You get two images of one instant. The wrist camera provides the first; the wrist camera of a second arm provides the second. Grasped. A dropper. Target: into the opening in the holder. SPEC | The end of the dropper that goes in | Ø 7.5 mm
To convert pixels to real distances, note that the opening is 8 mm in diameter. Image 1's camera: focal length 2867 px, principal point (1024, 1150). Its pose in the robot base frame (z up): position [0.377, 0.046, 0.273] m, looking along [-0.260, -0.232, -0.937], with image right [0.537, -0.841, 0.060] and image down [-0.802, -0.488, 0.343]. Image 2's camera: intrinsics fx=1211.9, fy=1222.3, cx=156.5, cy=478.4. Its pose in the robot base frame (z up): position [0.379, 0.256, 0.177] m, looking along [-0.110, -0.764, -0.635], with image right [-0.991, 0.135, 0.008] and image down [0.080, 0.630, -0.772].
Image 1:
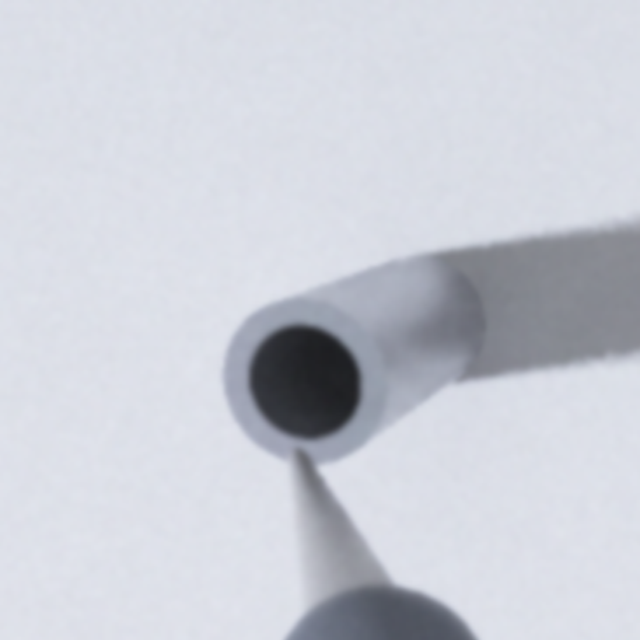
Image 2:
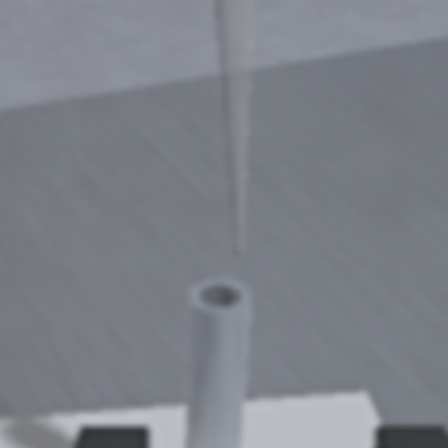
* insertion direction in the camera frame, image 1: [-0.06, -0.34, 0.94]
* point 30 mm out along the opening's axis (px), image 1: (218, 428)

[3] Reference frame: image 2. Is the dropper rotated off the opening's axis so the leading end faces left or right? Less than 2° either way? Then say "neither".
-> right

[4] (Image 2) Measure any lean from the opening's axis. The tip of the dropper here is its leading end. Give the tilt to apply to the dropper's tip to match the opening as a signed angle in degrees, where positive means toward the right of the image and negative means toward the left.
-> -4.2°
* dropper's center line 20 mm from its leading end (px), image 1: (327, 540)

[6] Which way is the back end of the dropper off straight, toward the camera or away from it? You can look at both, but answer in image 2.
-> Away from the camera, by 16.0°.

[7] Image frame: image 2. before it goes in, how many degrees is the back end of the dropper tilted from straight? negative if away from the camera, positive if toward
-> -16.0°

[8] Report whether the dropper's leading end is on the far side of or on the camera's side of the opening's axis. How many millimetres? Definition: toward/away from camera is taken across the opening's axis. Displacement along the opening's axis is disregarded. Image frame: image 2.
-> far side, 3 mm
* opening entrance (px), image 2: (220, 295)
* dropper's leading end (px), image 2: (238, 252)

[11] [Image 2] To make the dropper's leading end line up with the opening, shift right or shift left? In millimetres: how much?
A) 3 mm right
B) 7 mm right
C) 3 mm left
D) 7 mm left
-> C
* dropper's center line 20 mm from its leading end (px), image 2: (236, 137)
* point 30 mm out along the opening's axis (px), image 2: (227, 138)
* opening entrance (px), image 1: (305, 382)
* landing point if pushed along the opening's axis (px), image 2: (236, 286)
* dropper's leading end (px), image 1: (298, 458)
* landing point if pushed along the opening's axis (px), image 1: (316, 447)
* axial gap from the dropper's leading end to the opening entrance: 7 mm

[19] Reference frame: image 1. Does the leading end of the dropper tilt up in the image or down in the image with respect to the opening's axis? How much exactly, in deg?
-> up, 8.1°
